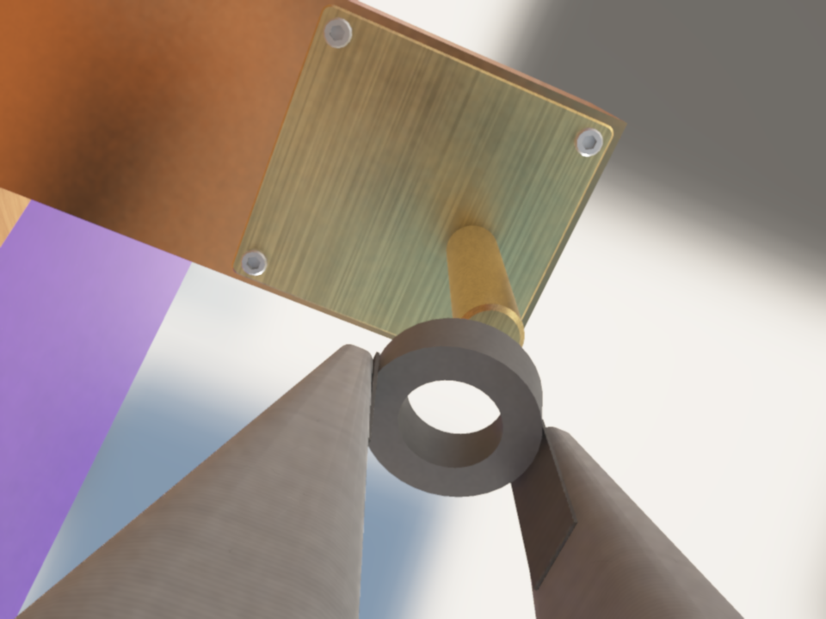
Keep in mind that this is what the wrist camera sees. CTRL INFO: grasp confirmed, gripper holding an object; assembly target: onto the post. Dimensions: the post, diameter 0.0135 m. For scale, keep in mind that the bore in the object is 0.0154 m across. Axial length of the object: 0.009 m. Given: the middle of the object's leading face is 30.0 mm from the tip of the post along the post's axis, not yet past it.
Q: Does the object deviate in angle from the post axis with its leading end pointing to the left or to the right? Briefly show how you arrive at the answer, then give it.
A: Leading end at (456,392)
10 mm back along its center line: (449,430)
If it were straight, that would be at (458,423)
The difference has a component of 10.8 px to the left
At about 6.93 px/mm, that's 10.8 / 6.93 = 1.6 mm
Its tail end leans asin(1.6 / 10) = 9° that way, so its leading end points to the right
Answer: right
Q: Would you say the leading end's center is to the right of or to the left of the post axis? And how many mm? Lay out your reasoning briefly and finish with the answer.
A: Leading end at (456,392), post at (490,338)
Gap along the axis ≈ 30.0 mm
Pushed straight on, it lands at (450,323)
Its miss has a component of 37.4 px to the left
Scale that way ≈ 5.25 px/mm
Offset = 37.4 / 5.25 = 7.1 mm
Answer: left, 7.1 mm
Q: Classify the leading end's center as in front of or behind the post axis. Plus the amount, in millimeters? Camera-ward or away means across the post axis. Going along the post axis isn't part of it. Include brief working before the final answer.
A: Leading end at (456,392), post at (490,338)
Gap along the axis ≈ 30.0 mm
Pushed straight on, it lands at (450,323)
Its miss has a component of 21.2 px toward the viewer
Scale that way ≈ 4.86 px/mm
Offset = 21.2 / 4.86 = 4.4 mm
Answer: in front, 4.4 mm
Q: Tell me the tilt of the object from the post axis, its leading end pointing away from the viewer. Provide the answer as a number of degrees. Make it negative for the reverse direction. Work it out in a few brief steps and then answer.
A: Leading end at (456,392)
10 mm back along its center line: (449,430)
If it were straight, that would be at (458,423)
The difference has a component of 6.2 px away from the viewer
At about 6.16 px/mm, that's 6.2 / 6.16 = 1.0 mm
Its tail end leans asin(1.0 / 10) = 6° that way, so its leading end points toward the viewer
Answer: -6
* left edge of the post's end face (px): (460,342)
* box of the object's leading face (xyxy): [372, 317, 542, 461]
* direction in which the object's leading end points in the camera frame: [0.15, -0.46, 0.88]
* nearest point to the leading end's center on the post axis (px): (505,411)
